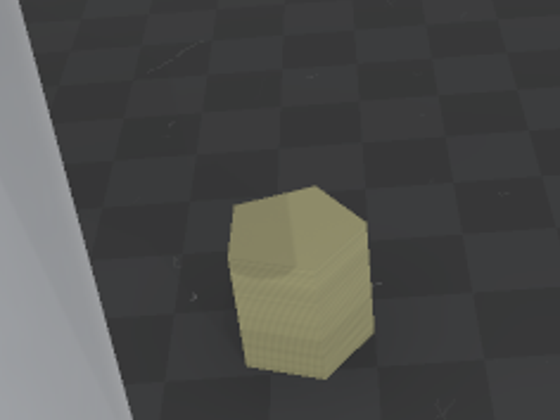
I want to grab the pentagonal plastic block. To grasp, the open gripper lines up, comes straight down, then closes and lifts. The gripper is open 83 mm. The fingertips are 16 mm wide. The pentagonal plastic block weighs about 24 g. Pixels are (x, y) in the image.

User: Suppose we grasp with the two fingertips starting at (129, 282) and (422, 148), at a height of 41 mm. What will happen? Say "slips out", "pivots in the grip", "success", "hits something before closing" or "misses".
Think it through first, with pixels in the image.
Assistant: Way in: clear.
Between the pads: nothing. They close 6 mm short of it.
Answer: misses
